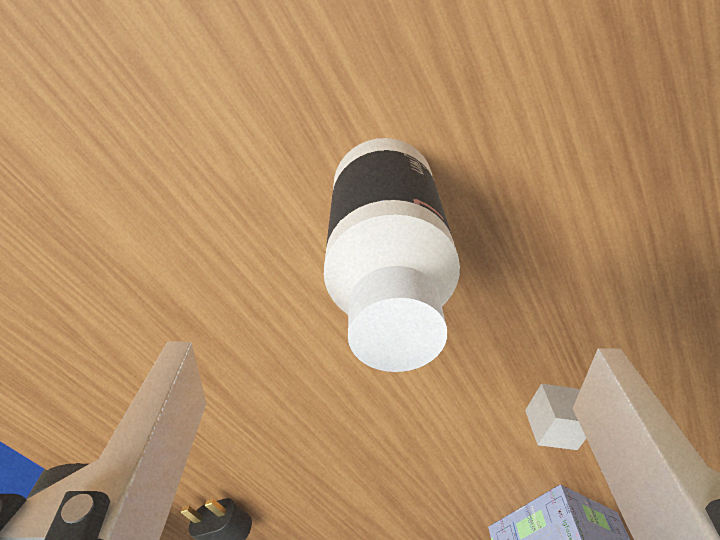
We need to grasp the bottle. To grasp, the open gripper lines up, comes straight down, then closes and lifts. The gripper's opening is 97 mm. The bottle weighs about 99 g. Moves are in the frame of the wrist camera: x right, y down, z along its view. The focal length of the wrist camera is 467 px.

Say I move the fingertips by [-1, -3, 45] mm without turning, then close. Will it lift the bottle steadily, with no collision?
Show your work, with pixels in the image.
Open fingertips: [240, 336] and [519, 340]
Their height above the table: 80 mm
Way in: clear.
The fingers overlap it by 22 mm from their tips.
They meet a corner or a slope.
That's too steep for friction to hold.
Answer: No.
